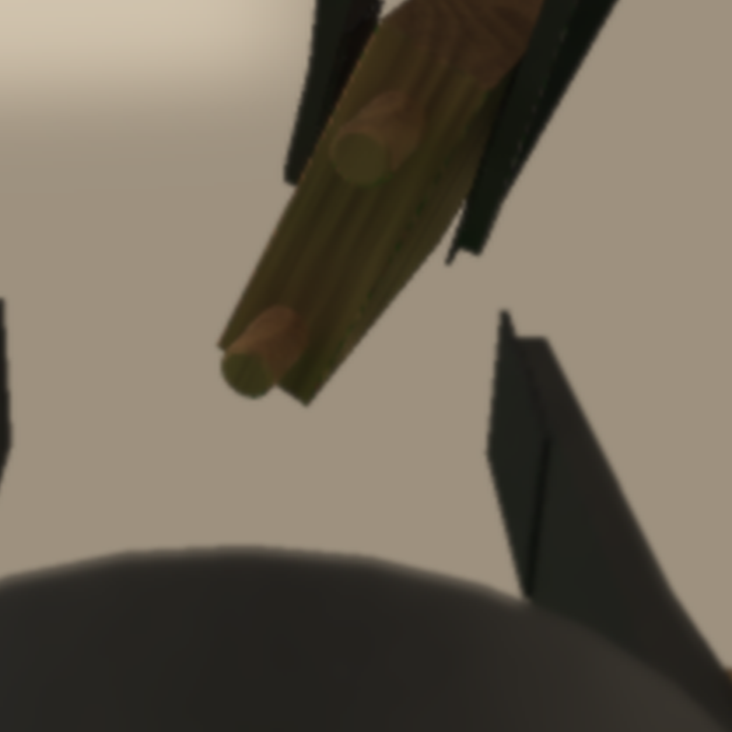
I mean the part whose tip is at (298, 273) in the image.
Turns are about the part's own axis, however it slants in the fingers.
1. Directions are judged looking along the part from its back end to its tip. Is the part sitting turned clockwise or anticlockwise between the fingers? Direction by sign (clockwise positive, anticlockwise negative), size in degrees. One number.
-10.5

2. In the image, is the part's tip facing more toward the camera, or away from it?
Toward

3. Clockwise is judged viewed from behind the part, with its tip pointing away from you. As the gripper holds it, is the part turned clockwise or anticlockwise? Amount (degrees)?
Anticlockwise, 10.5°
